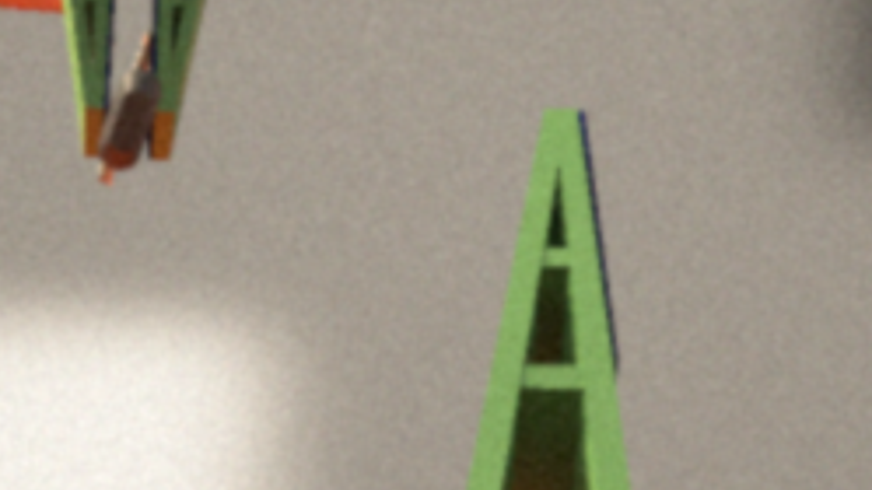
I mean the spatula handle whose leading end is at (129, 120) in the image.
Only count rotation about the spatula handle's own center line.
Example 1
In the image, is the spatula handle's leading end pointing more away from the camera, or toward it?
toward
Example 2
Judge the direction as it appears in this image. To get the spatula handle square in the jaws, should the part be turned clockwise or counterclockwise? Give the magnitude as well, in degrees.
16° counterclockwise
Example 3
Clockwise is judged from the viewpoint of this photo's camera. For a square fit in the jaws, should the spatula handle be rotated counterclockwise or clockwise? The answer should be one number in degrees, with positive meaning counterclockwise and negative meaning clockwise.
16
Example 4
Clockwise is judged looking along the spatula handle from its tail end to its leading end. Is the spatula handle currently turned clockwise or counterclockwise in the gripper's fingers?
counterclockwise
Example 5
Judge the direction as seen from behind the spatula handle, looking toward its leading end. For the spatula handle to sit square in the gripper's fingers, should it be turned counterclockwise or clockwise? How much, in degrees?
16° clockwise
